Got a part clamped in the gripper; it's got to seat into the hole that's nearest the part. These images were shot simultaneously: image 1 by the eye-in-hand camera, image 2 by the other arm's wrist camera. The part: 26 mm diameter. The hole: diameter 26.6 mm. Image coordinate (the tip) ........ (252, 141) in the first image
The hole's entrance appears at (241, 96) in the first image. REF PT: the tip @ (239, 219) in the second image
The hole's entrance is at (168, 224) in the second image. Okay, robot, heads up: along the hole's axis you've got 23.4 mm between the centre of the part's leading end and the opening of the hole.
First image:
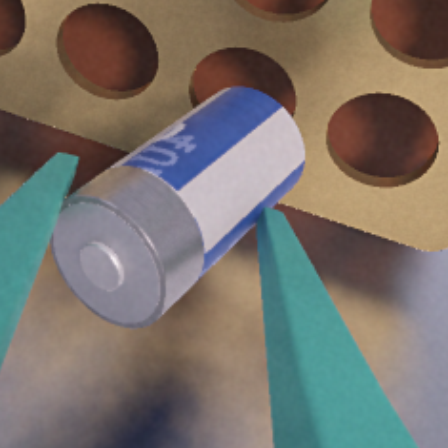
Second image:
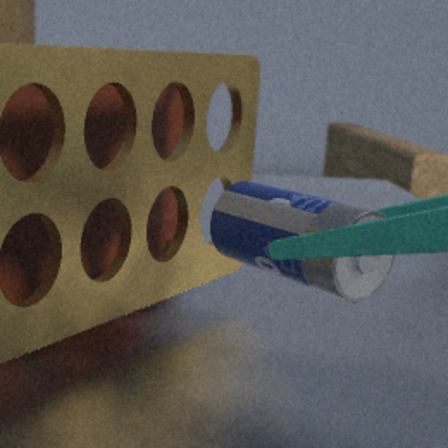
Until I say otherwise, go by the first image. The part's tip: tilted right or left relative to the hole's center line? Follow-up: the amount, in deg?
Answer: right, 19.4 degrees

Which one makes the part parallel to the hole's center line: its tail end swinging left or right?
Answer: right

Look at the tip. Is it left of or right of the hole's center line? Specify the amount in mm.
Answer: right, 5.9 mm

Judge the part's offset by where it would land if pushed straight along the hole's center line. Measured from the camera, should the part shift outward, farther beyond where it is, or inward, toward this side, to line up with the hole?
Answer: Outward

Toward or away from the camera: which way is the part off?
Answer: Toward the camera
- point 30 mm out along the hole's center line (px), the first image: (212, 165)
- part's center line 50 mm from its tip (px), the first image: (104, 264)
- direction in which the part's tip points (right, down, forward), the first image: [0.54, -0.34, 0.77]
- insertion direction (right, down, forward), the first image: [0.24, -0.45, 0.86]
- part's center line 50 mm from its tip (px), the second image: (366, 257)
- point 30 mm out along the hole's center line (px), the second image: (248, 238)
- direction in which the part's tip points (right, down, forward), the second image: [-0.50, -0.23, 0.84]
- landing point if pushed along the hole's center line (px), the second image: (178, 209)
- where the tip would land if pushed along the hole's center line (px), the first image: (271, 89)
